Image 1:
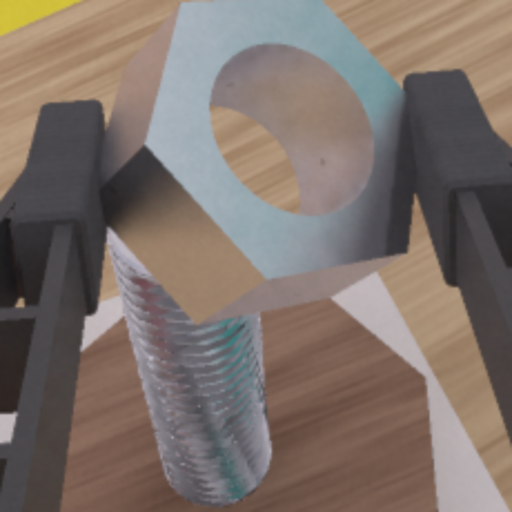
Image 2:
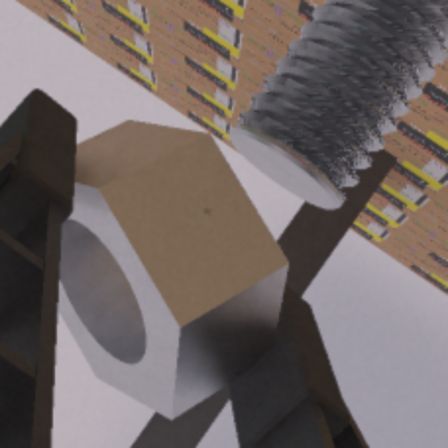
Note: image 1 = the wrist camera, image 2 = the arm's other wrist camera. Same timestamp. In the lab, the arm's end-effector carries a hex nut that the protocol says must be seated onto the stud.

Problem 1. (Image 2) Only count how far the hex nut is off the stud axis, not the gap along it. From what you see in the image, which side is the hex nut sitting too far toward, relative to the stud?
The left
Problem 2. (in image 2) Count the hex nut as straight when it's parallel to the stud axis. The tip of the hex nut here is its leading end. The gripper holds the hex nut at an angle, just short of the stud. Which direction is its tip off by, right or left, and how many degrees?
Right, 22 degrees
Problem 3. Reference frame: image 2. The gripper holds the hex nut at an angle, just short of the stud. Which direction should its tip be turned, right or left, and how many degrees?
Left, 22 degrees
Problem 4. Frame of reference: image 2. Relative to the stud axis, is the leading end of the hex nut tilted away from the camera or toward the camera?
Away
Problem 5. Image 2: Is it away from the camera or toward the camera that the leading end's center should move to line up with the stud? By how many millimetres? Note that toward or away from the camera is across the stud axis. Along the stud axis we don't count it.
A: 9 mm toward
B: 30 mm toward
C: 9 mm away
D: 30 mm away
C
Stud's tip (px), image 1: [177, 214]
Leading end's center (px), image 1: [225, 183]
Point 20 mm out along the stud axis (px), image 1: [161, 121]
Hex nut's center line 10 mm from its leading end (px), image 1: [264, 151]
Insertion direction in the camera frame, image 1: [0.06, 0.65, 0.76]
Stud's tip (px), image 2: [281, 171]
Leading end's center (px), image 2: [200, 235]
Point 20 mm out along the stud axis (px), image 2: [200, 284]
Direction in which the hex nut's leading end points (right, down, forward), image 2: [0.80, -0.41, 0.44]
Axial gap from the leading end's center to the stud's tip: 15 mm
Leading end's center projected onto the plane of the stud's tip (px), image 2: [266, 143]
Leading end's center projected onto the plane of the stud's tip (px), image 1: [232, 253]
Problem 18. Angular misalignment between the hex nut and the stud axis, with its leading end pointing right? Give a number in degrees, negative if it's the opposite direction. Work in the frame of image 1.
-28
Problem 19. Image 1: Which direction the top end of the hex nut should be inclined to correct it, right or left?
It should be inclined to the left.
